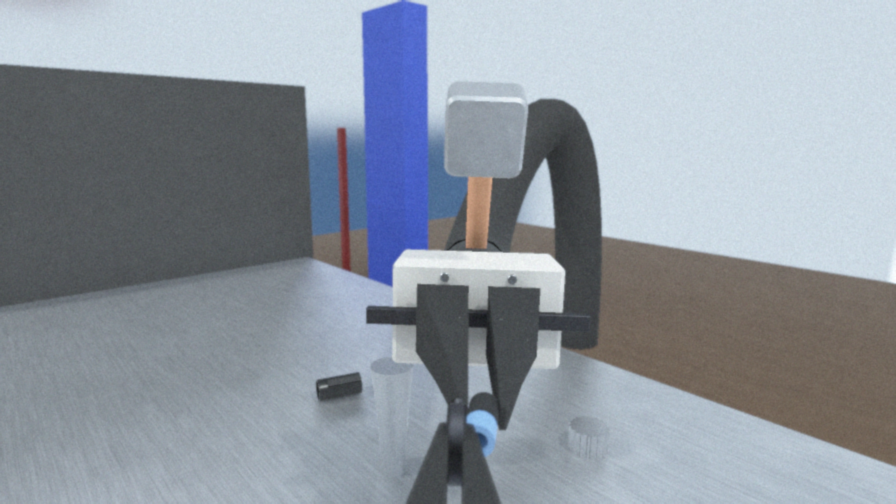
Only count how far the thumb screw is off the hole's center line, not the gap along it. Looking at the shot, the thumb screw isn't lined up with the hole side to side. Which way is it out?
Left
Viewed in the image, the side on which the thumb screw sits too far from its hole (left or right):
Left
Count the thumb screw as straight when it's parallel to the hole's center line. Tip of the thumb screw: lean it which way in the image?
Right
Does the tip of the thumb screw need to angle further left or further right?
Further right
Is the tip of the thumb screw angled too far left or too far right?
Too far left
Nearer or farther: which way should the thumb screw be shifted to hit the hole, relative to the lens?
Farther
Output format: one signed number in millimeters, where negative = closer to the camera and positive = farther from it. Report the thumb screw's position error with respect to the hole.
-12.4
